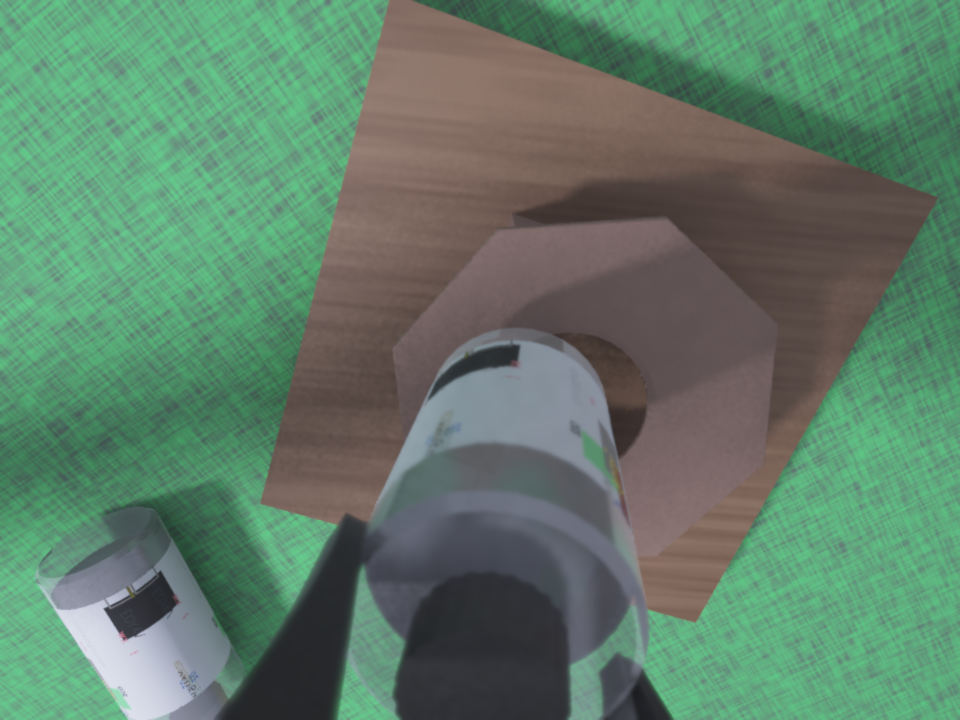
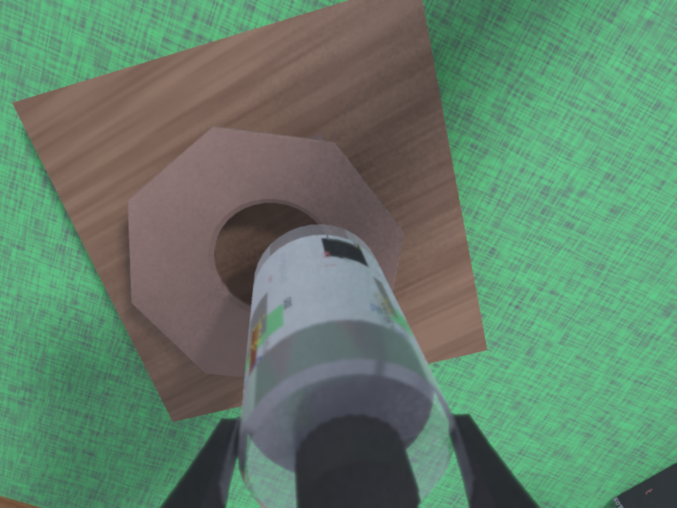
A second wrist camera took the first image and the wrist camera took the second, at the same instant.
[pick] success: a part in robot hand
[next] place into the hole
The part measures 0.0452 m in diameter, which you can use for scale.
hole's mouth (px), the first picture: (567, 411)
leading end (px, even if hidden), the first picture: (517, 410)
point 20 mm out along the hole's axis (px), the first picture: (576, 445)
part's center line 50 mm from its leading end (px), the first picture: (505, 510)
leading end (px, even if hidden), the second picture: (317, 282)
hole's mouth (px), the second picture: (272, 261)
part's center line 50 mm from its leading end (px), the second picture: (331, 360)
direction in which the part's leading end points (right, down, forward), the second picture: [-0.12, -0.38, 0.92]
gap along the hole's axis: 20.3 mm
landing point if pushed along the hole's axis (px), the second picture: (319, 260)
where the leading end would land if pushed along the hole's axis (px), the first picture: (513, 379)
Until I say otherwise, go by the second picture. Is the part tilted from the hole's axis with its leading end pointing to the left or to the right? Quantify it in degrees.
left, 6.5°
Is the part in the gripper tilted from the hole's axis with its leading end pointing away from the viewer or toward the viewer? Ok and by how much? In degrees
away, 1.7°
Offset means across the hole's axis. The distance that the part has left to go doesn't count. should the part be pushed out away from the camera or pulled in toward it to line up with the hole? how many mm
pushed out away from the camera, 4.3 mm
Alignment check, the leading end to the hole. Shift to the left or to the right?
left
